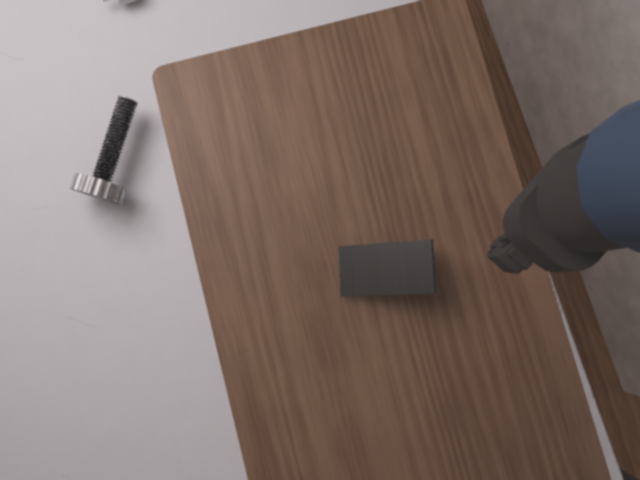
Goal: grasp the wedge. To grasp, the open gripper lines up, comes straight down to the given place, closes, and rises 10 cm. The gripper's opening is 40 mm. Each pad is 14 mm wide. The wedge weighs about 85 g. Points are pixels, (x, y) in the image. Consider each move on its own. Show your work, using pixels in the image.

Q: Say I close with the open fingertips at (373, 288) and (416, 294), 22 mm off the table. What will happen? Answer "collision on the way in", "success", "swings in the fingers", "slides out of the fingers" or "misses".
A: Way in: a finger hits the wedge at (432, 288).
Answer: collision on the way in

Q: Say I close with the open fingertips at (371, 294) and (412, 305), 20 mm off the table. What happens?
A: Way in: clear.
The fingers overlap it by 8 mm from their tips.
They meet a corner or a slope.
That's too steep for friction to hold.
Answer: It slips out of the fingers as they lift.
